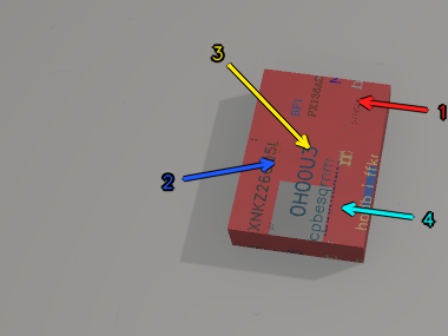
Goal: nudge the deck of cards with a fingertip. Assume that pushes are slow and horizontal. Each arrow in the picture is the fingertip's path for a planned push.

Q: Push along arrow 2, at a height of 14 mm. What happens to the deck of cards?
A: It slides along with almost no turn.
